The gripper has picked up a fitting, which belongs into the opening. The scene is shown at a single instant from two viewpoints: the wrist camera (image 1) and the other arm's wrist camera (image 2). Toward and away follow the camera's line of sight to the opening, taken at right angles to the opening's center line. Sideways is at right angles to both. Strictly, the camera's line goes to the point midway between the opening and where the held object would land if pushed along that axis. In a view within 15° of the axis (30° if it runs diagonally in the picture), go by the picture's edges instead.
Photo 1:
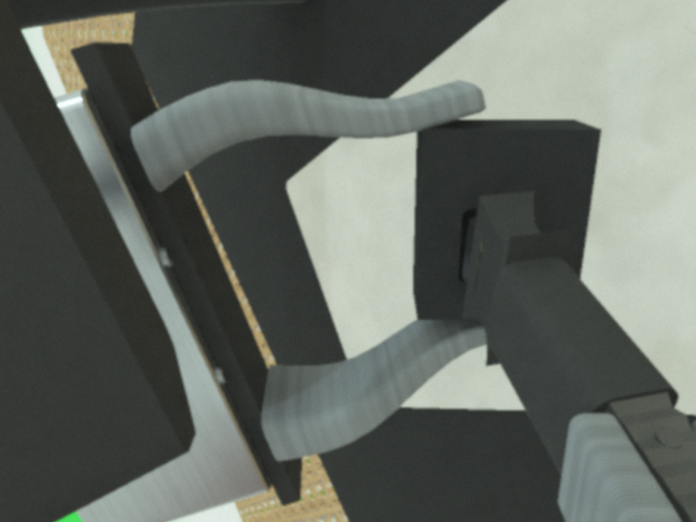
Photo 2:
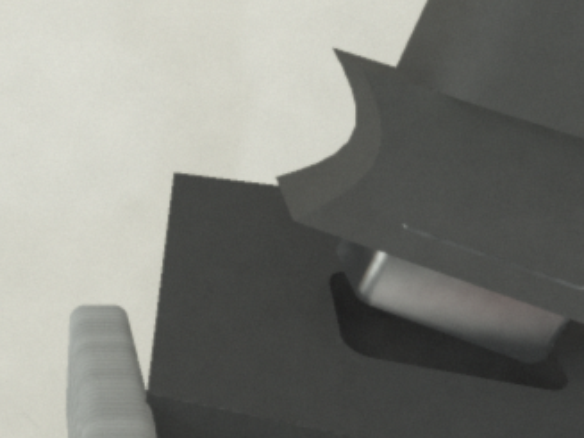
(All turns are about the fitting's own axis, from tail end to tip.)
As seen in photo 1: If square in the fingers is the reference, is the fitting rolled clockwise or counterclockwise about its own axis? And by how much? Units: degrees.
Clockwise, 1°
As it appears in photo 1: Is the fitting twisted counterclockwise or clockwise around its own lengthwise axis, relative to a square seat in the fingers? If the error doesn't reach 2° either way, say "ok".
ok
